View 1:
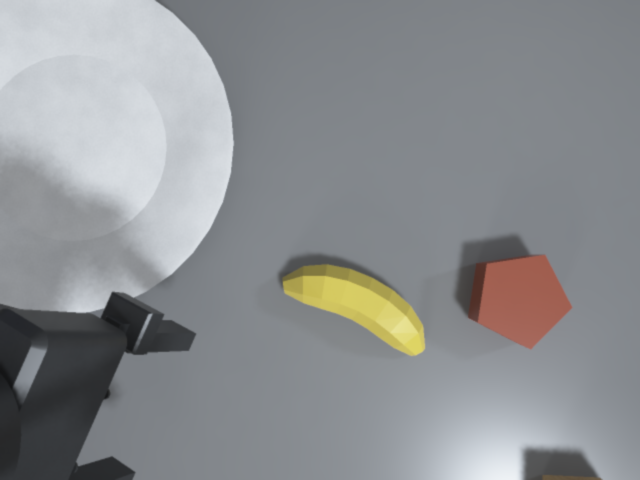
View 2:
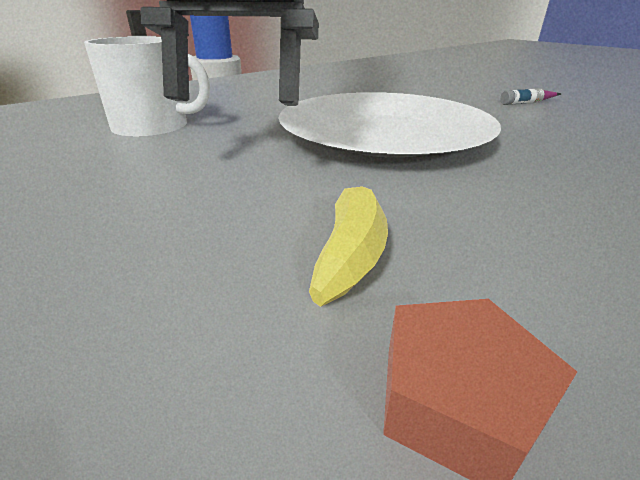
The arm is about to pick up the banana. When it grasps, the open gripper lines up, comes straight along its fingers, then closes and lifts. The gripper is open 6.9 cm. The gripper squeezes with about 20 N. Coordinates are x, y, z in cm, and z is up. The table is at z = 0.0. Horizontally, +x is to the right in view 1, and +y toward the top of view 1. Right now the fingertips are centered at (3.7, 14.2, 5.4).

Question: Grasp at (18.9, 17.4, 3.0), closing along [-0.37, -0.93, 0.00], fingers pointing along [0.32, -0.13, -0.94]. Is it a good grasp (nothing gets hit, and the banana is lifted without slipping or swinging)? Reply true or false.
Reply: false
